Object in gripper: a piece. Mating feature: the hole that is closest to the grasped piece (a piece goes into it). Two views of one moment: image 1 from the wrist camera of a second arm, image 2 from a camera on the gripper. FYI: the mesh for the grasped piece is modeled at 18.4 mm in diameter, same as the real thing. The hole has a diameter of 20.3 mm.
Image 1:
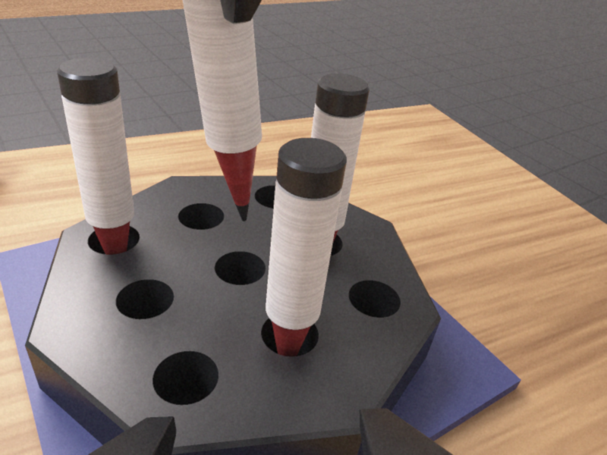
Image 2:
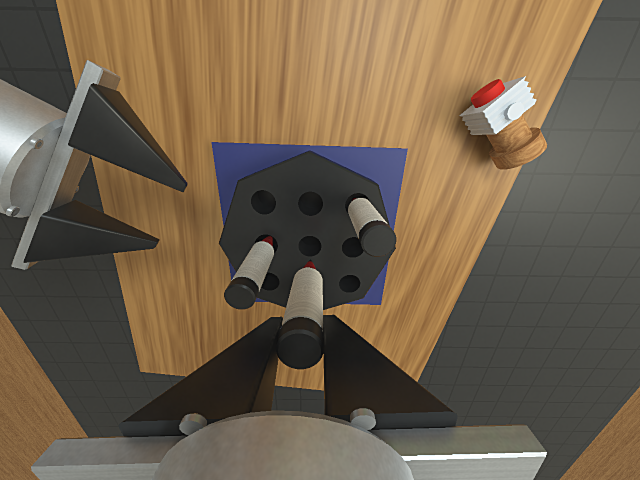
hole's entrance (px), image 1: [240, 267]
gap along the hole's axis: 22 mm
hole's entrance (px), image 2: [309, 246]
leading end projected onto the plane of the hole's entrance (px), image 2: [311, 248]
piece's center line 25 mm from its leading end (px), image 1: [237, 164]
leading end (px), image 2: [310, 260]
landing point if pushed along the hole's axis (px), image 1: [242, 264]
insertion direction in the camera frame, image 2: [0.00, -0.39, 0.92]
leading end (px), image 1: [244, 219]
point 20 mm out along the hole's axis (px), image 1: [241, 227]
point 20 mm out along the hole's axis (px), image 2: [308, 257]
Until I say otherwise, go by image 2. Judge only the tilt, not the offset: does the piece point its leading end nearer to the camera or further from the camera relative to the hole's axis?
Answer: further
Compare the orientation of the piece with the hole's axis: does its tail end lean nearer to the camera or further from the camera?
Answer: nearer
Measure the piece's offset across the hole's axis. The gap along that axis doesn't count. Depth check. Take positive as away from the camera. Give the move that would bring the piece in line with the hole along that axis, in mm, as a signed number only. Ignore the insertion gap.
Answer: -2
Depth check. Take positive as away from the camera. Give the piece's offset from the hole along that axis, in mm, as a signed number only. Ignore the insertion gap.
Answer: +2
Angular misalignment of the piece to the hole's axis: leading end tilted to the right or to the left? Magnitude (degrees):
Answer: right, 1°
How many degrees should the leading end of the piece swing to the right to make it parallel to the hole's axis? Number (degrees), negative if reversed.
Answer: -1
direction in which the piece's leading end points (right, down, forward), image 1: [0.02, 0.75, 0.67]
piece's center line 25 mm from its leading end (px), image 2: [308, 273]
